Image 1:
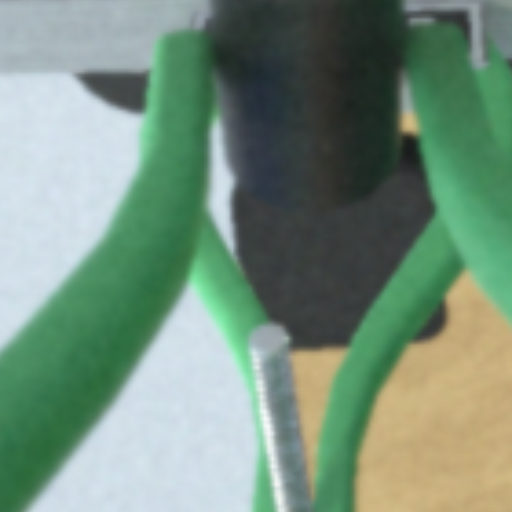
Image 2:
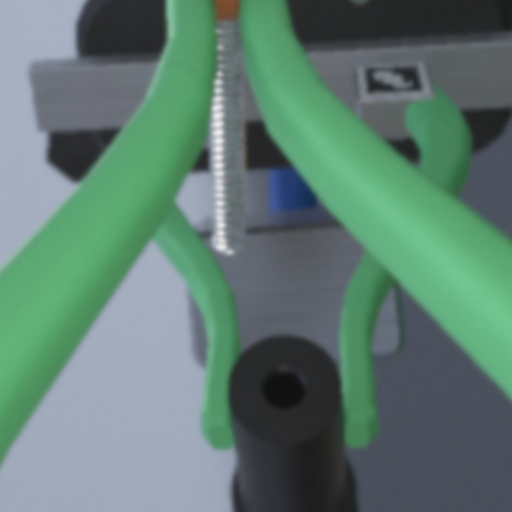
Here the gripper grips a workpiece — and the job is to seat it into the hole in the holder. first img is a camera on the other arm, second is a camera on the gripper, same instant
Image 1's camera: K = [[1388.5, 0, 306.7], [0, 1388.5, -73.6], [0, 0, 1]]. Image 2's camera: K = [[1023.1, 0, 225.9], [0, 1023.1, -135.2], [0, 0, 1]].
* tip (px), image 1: [268, 338]
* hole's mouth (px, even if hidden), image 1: [311, 141]
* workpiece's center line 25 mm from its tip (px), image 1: [292, 493]
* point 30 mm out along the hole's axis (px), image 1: [319, 343]
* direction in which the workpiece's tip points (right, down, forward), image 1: [-0.09, -0.84, -0.54]
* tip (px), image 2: [229, 242]
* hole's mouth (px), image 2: [284, 387]
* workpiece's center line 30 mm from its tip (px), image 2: [224, 26]
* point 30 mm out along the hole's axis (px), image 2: [271, 234]
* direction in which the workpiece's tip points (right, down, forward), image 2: [0.02, 0.91, 0.40]
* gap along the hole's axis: 29 mm
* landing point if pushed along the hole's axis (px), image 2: [246, 388]
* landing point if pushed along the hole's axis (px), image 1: [253, 143]
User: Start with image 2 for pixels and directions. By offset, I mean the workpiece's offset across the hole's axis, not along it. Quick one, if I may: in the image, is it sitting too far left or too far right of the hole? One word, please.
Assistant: left
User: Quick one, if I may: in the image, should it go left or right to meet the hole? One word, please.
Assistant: right
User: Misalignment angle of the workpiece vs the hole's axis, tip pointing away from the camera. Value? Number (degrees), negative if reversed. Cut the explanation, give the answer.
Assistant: -7
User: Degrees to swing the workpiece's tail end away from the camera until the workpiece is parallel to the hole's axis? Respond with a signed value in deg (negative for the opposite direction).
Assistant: -7
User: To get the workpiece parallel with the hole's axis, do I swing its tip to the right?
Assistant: yes
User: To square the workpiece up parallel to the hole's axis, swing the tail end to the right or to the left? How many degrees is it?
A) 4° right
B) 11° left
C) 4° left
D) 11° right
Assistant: C
